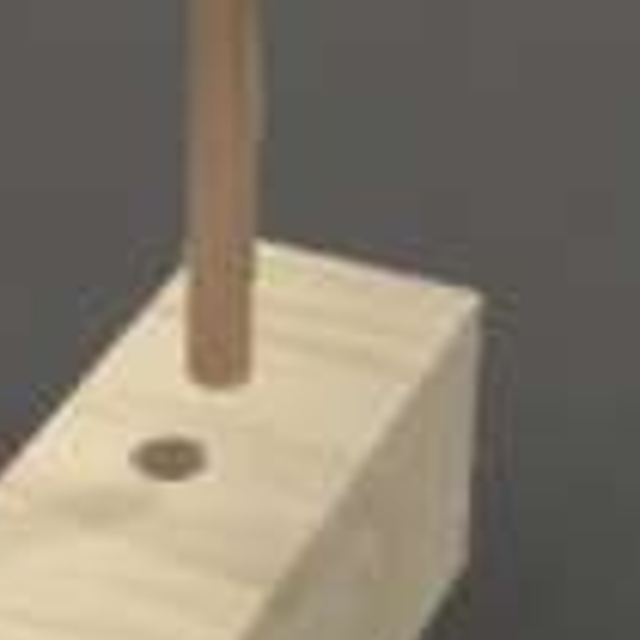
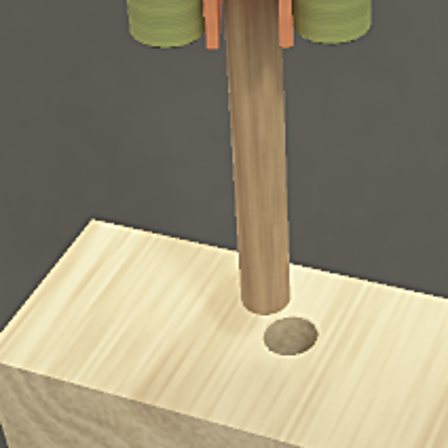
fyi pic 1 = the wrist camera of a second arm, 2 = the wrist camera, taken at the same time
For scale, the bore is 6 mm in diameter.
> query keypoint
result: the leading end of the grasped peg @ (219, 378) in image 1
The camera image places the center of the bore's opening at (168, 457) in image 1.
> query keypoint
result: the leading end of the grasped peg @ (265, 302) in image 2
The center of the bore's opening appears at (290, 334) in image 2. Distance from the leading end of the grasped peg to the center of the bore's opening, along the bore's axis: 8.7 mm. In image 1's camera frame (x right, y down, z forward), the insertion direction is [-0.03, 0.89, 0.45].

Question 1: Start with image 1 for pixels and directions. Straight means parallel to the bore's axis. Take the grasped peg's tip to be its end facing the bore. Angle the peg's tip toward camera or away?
away
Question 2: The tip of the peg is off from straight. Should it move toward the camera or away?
away
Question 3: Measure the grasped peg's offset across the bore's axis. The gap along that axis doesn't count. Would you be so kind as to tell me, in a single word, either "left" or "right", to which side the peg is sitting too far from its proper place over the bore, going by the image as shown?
right
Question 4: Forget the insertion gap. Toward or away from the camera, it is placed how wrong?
Too much toward the camera
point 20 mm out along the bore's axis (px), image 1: (170, 240)
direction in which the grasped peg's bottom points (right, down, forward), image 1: [-0.03, 0.92, 0.39]
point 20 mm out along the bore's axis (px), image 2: (273, 194)
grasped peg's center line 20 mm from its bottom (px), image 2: (258, 150)
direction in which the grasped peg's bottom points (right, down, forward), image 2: [0.03, 0.82, 0.57]
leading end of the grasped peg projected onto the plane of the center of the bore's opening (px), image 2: (273, 361)
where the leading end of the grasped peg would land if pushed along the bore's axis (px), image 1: (217, 471)
